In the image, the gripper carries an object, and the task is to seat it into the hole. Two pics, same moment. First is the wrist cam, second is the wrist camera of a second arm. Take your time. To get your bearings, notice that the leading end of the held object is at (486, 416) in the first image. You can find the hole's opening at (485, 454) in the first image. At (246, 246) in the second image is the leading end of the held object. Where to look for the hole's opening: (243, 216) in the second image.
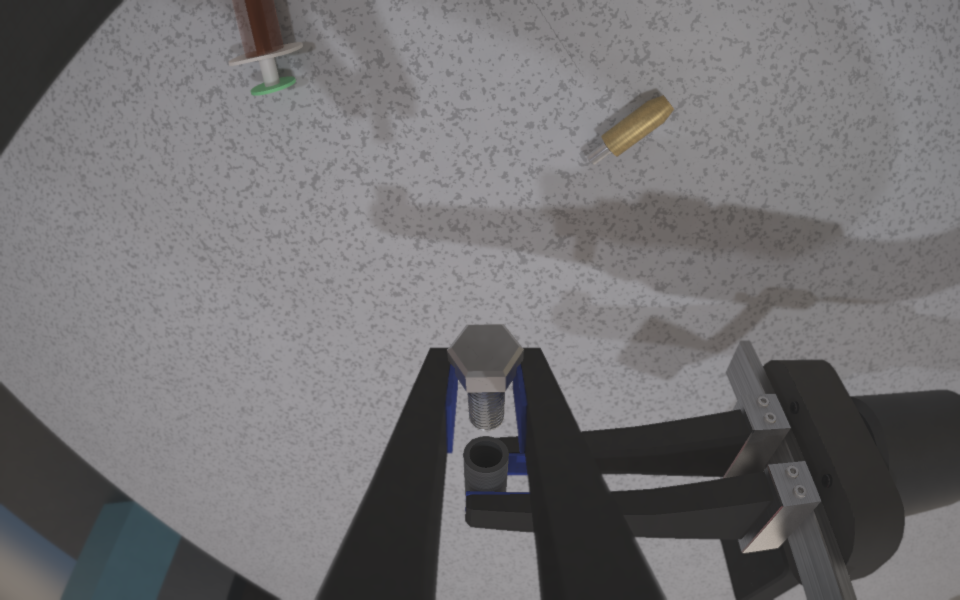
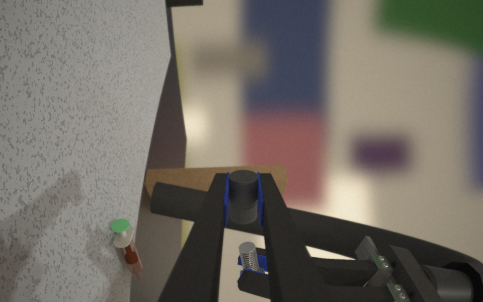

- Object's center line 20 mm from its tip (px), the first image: (485, 376)
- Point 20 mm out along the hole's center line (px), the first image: (486, 413)
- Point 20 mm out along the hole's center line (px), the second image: (243, 244)
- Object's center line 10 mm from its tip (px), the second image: (249, 259)
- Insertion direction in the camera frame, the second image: [0.00, -0.93, -0.36]
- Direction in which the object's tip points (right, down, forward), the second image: [-0.15, -0.92, -0.37]
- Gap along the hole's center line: 21 mm
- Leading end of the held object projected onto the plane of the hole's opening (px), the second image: (247, 216)
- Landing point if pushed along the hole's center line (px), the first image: (486, 459)
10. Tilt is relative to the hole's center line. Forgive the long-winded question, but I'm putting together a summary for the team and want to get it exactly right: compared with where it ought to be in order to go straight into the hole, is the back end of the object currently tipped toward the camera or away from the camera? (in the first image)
Toward
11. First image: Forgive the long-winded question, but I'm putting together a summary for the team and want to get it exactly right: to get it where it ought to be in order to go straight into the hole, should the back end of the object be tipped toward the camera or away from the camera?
Away
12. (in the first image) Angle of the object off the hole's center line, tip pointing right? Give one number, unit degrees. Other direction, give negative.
1
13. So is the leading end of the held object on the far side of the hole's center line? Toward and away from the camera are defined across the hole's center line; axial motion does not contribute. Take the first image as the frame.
No
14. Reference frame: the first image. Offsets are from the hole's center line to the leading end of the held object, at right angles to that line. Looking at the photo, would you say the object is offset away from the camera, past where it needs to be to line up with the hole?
No
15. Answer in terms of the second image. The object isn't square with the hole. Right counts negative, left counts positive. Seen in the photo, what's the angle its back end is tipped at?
-8°
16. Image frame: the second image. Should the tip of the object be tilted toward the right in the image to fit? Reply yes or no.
yes
